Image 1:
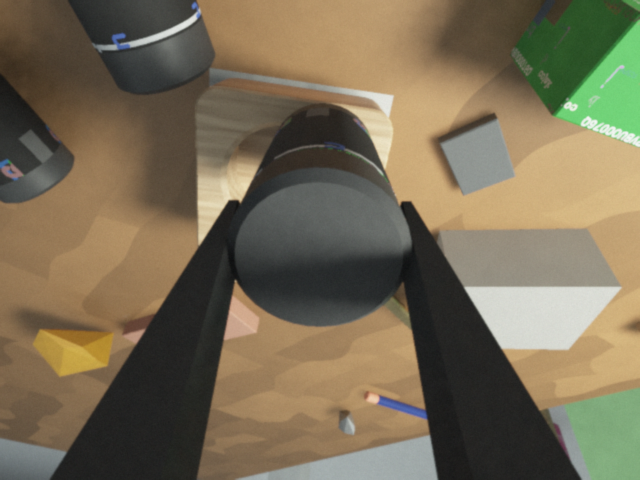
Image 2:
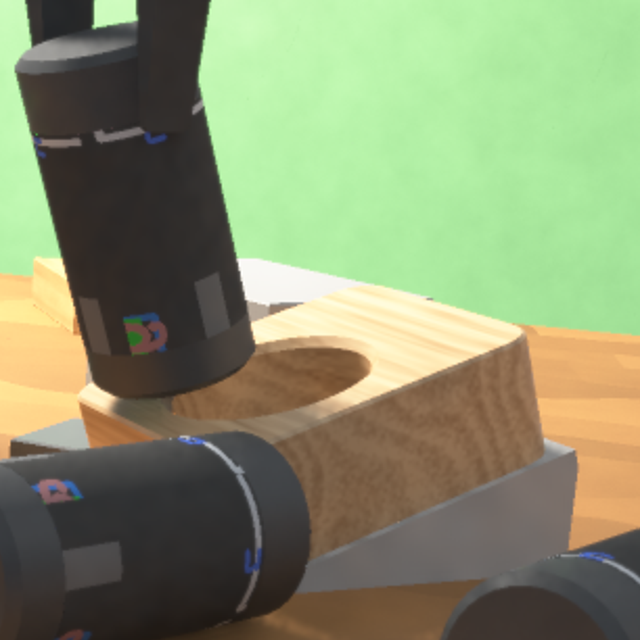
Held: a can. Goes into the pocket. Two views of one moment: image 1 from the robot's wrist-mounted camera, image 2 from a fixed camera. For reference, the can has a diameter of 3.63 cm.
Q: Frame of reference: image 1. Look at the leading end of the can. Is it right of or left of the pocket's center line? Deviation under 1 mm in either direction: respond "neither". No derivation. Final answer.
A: right
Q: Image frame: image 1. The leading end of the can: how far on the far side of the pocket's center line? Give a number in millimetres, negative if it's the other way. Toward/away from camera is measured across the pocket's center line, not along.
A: -15.8
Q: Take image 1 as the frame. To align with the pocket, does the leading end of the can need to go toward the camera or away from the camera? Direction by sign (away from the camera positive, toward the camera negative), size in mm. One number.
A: 15.8
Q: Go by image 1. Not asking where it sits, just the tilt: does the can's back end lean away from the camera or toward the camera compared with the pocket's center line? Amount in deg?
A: 0 degrees
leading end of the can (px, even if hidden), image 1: (322, 154)
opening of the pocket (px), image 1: (282, 185)
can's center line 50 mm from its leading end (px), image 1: (320, 211)
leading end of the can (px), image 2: (176, 370)
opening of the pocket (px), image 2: (269, 376)
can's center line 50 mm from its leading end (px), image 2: (124, 149)
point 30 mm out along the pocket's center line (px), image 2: (241, 245)
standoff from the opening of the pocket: 3.9 mm
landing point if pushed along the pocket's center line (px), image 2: (180, 387)
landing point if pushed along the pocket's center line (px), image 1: (322, 151)
